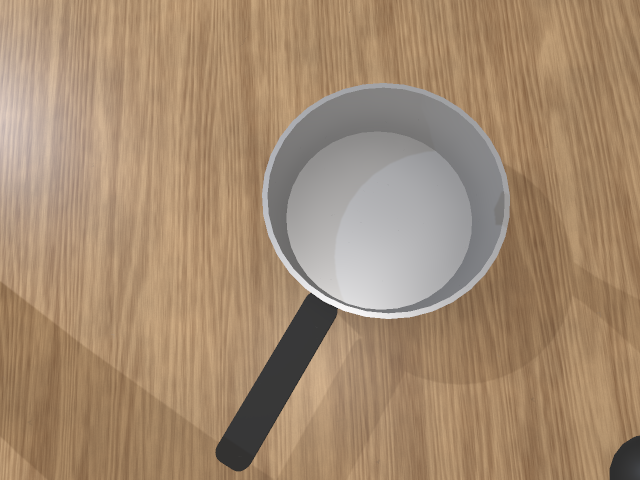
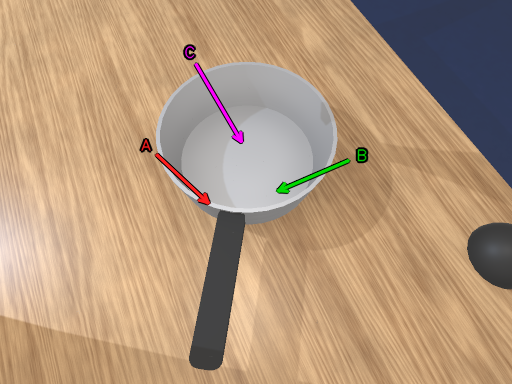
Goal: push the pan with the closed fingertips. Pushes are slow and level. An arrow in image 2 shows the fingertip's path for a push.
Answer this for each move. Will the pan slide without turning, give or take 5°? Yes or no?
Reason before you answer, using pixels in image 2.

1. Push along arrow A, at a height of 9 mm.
Center of mass: [246, 155]
Path: [157, 155] to [207, 202]
Looking along the push, its line passes 58 mm right of the center of mass.
Pushing on the right turns it counterclockwise.
Answer: No
